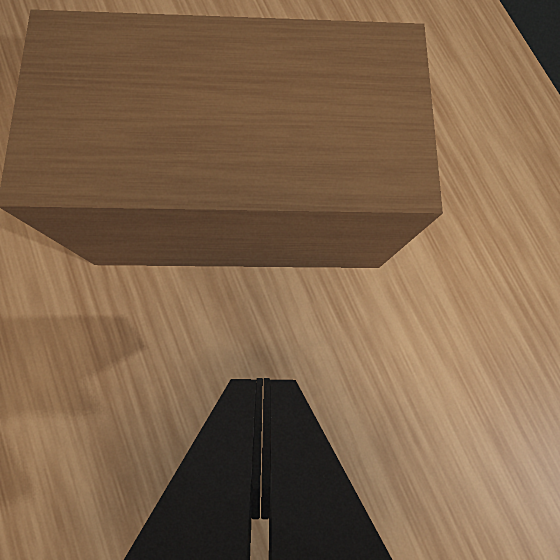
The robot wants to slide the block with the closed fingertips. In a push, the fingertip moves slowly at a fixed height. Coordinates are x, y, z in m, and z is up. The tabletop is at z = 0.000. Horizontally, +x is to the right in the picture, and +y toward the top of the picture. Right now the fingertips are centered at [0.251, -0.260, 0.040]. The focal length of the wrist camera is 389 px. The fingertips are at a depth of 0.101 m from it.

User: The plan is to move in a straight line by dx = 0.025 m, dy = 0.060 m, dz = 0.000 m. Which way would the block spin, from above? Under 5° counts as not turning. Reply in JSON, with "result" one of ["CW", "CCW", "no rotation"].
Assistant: {"result": "CCW"}
